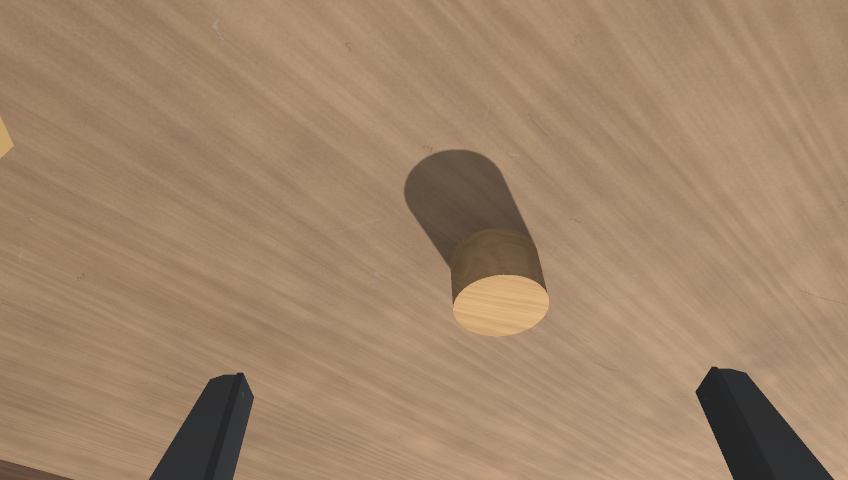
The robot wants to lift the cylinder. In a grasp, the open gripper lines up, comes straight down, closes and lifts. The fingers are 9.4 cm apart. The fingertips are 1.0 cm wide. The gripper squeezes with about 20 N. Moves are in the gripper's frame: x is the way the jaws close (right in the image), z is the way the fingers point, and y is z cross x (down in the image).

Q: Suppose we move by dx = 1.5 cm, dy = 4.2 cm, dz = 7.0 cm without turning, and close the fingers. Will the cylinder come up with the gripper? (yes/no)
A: yes
